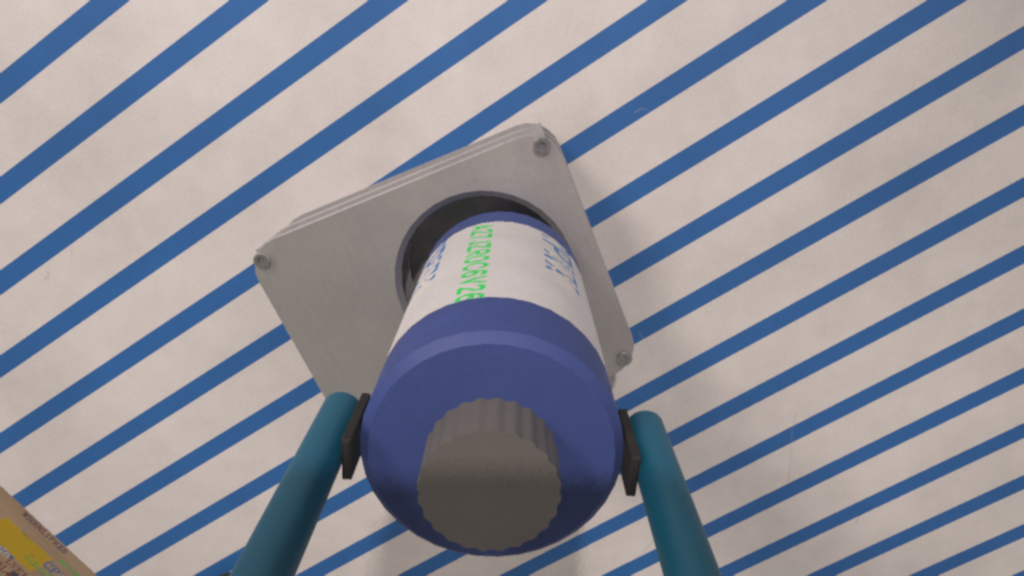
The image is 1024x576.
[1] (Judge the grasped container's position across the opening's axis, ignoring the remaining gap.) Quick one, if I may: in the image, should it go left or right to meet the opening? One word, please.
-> left

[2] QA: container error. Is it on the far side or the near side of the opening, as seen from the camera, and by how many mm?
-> Far side, 2.1 mm
